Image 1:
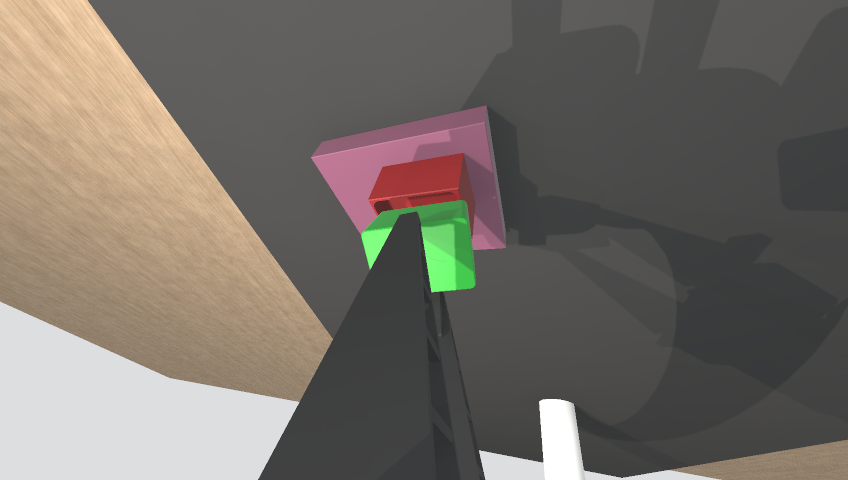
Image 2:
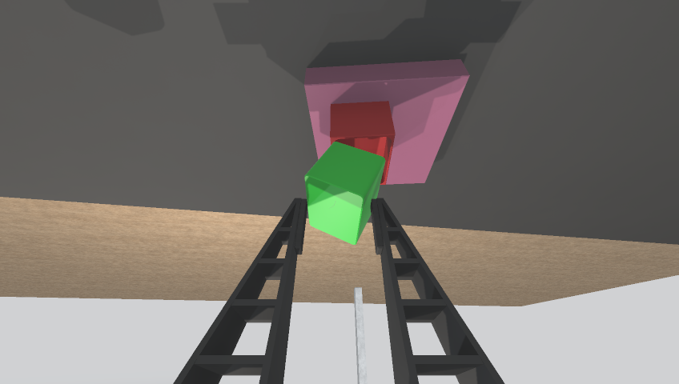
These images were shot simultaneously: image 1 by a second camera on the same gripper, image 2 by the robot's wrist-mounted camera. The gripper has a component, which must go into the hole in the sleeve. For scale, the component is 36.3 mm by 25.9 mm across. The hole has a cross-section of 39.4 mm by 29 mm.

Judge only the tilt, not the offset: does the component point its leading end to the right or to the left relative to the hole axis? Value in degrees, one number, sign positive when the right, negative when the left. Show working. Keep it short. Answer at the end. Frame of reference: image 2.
Leading end at [355, 177]
20 mm back along its center line: [337, 204]
If it were straight, that would be at [357, 212]
The difference has a component of 18.9 px to the left
At about 2.2 px/mm, that's 18.9 / 2.2 = 8.6 mm
Its tail end leans asin(8.6 / 20) = 25° that way, so its leading end points to the right
=> +25
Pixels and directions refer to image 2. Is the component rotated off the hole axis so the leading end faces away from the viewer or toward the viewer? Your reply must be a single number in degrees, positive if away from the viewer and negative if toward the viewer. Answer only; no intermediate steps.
+12
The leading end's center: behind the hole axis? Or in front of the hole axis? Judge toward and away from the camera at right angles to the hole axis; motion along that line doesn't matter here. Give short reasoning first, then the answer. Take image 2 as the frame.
Image 2: leading end at [355, 177], hole at [361, 164]
Image 1: leading end at [427, 235], hole at [421, 220]
Let g be the gap along the axis, d the offset away from image 2's camera, and s the offset to the right in image 2
s ≈ -3.6 mm
In image 2 it looks 6.2 mm out along the axis: 0.76 g + 0.65 d + 0.01 s = 6.2
In image 1 it looks 3.8 mm across the axis (right is positive): -0.86 d + 0.51 s = 3.8
Solving: g = 13.8 mm, d = -6.6 mm
=> in front
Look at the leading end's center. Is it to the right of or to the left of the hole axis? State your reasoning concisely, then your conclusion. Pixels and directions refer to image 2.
Leading end at [355, 177], hole at [361, 164]
Gap along the axis ≈ 13.7 mm
Pushed straight in, it lands at [354, 156]
Its miss has a component of 6.7 px to the left
Scale that way ≈ 1.84 px/mm
Offset = 6.7 / 1.84 = 3.6 mm
=> left
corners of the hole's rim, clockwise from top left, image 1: [371, 202], [455, 191], [469, 238], [394, 243]
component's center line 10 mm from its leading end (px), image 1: [424, 243]
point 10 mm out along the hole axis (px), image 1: [417, 236]
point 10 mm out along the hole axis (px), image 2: [362, 178]
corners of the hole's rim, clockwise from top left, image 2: [332, 139], [392, 136], [384, 183], [337, 185]
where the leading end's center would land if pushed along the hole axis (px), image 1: [432, 212]
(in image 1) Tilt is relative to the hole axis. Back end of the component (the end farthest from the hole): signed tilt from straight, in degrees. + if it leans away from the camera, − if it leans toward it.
-28°
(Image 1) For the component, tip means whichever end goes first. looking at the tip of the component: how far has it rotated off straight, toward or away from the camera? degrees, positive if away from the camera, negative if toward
+28°
